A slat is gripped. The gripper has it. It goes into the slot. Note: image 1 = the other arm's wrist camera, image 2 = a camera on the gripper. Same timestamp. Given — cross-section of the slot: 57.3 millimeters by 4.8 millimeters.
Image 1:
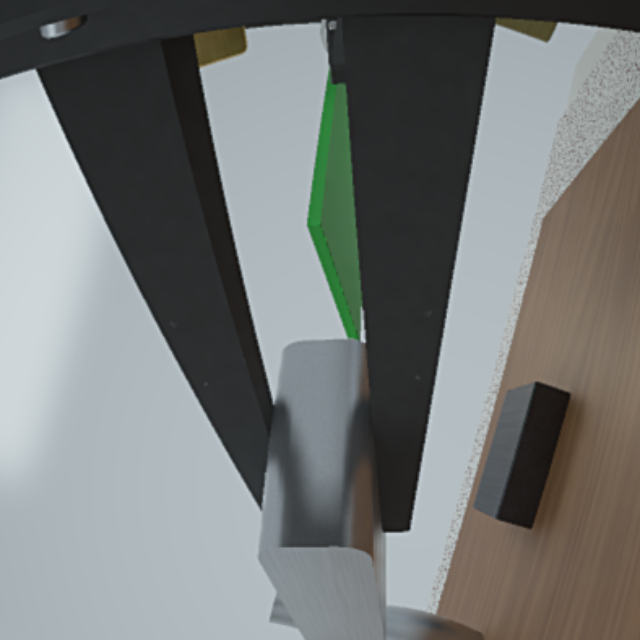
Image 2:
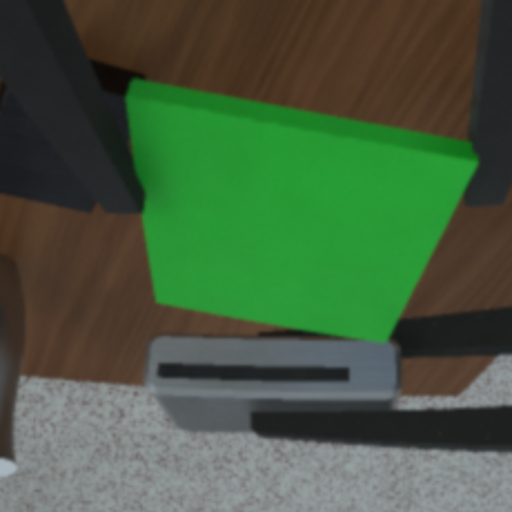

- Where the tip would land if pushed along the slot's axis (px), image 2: (284, 377)
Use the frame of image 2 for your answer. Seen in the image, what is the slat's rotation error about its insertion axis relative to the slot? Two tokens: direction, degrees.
clockwise 7
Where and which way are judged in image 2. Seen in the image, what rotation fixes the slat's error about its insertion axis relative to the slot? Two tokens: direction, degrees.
anticlockwise 7
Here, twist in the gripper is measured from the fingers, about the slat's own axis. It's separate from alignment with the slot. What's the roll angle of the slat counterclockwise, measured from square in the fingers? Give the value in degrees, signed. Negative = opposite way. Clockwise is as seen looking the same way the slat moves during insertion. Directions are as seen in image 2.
-7
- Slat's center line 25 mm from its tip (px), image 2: (278, 276)
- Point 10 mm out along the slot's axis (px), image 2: (249, 362)
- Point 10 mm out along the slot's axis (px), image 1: (336, 418)
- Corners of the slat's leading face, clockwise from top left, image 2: (159, 288), (387, 329), (385, 343), (156, 302)
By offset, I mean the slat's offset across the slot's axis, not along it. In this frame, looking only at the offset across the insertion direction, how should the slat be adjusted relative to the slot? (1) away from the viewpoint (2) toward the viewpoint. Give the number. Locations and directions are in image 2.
1
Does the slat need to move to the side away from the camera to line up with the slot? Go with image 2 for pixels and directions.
Yes
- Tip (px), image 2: (271, 317)
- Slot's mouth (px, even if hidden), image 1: (334, 449)
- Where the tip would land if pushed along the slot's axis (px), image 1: (325, 429)
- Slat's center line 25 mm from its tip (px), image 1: (340, 231)
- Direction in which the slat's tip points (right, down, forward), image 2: [-0.21, 0.54, 0.81]
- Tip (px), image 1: (336, 290)
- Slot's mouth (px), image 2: (252, 373)
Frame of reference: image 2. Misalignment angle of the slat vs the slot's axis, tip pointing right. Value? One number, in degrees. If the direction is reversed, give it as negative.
-7
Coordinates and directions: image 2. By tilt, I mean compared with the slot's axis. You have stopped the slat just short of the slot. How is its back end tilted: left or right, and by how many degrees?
Right, 7°
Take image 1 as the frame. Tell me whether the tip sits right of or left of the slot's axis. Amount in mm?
2.5 mm left
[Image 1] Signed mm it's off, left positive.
2.5 mm
